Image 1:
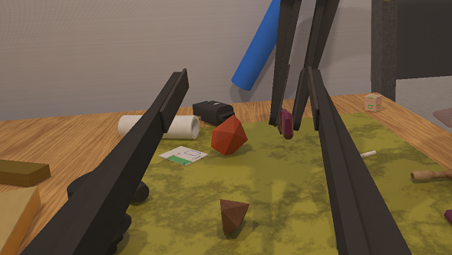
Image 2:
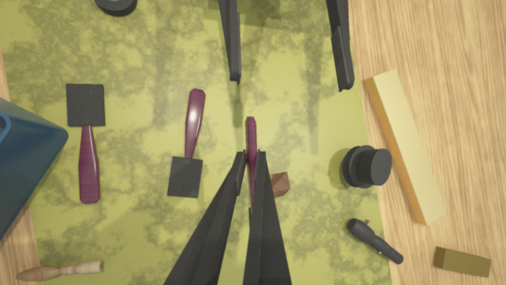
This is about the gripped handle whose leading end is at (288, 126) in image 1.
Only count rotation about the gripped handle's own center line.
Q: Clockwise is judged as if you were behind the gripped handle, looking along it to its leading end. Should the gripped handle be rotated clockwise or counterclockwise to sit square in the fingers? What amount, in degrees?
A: Counterclockwise, 16.1°
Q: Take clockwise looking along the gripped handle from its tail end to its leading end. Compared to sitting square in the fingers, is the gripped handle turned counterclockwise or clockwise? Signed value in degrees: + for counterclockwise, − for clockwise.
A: -16.1
